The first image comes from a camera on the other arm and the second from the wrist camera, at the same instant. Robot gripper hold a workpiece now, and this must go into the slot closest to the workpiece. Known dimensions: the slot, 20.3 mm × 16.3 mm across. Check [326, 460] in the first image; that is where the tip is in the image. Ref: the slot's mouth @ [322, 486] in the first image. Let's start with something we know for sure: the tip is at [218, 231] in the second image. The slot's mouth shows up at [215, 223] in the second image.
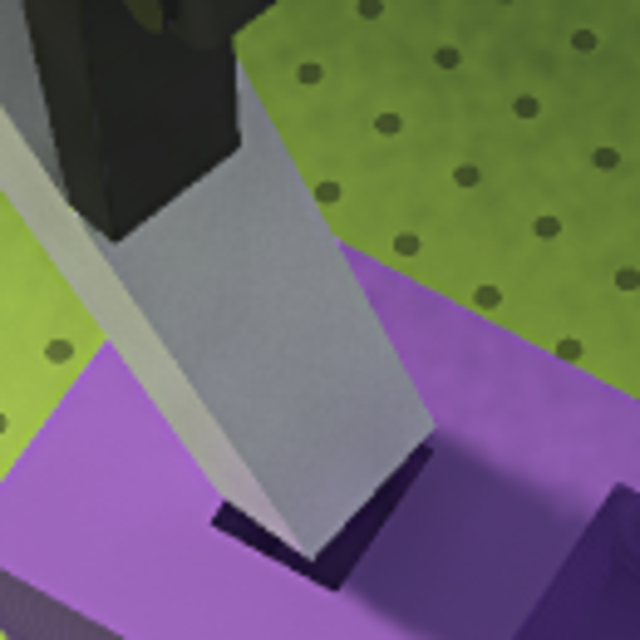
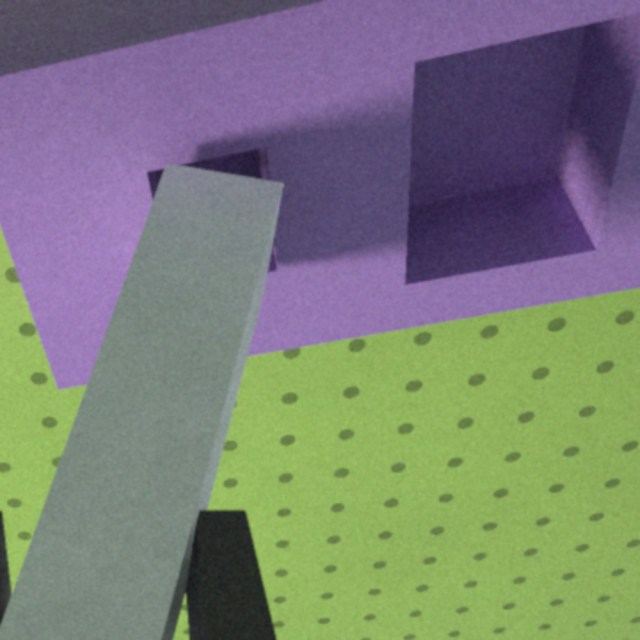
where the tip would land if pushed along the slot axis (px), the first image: [330, 479]

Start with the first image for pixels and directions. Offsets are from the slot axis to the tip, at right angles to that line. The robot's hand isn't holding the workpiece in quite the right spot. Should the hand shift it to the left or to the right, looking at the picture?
It should shift it to the left.

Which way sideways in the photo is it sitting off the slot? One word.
right
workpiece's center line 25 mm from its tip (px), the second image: [177, 365]

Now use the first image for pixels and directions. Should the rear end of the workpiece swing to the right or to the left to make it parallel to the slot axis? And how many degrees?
16 degrees right

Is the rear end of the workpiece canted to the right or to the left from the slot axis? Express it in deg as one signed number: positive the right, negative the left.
-16

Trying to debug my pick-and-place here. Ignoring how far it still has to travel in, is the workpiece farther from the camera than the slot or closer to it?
Farther

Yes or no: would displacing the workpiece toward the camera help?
Yes
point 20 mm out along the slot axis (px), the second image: [228, 314]
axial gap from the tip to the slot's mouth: 3.6 mm
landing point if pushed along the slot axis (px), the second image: [215, 216]
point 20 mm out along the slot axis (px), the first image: [301, 376]

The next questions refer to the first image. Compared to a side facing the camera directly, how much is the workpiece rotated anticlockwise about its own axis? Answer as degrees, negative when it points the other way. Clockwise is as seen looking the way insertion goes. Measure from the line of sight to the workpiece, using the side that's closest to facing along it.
18
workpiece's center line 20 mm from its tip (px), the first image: [247, 334]
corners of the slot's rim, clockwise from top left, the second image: [146, 171], [266, 146], [277, 270], [170, 290]

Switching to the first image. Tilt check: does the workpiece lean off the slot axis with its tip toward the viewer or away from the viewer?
toward

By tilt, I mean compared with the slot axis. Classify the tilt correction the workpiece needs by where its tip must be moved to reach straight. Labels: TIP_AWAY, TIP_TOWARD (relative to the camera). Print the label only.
TIP_AWAY

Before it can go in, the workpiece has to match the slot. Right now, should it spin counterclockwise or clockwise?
counterclockwise

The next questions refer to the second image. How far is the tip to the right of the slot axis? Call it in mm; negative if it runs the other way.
0.2
